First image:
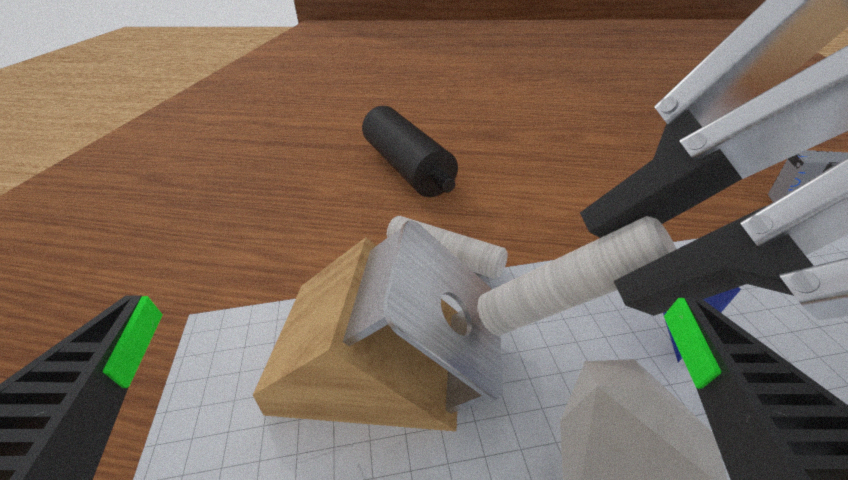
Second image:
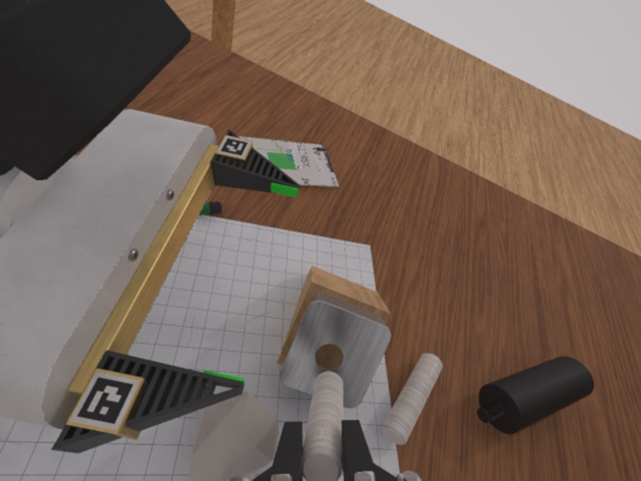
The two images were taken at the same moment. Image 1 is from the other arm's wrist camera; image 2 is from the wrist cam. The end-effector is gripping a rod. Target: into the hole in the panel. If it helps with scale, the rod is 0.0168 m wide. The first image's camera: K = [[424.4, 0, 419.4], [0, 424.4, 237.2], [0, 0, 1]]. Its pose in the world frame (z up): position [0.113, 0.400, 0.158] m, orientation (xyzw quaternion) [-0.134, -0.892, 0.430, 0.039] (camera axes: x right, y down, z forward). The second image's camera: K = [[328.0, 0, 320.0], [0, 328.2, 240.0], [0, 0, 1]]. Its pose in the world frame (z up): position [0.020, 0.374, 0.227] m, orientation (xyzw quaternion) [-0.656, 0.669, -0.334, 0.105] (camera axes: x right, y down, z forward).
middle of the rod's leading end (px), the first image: (489, 315)
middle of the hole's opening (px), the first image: (456, 313)
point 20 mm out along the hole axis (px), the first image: (500, 290)
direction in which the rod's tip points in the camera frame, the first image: [-0.67, 0.44, 0.60]
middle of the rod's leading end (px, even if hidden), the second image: (329, 383)
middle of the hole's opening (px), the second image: (329, 357)
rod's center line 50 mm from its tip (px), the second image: (323, 440)
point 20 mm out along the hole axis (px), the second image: (330, 375)
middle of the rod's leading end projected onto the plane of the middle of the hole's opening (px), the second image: (328, 379)
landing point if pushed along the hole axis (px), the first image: (479, 320)

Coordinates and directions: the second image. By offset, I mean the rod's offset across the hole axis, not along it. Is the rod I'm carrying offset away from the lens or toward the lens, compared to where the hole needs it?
It's offset away from the lens.

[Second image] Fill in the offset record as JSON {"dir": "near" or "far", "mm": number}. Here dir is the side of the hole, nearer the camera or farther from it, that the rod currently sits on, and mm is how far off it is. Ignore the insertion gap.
{"dir": "far", "mm": 14}

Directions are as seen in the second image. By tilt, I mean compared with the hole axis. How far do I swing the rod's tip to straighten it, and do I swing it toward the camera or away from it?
5°, toward the camera

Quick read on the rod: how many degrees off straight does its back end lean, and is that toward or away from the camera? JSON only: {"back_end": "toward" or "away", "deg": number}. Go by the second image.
{"back_end": "toward", "deg": 5}

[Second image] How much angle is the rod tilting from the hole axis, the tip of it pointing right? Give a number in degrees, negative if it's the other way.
5

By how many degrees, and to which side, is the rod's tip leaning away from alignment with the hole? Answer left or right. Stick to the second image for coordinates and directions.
5 degrees, right

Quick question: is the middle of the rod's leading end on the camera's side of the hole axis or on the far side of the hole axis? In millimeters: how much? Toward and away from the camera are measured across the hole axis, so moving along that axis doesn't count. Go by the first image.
far side, 13 mm
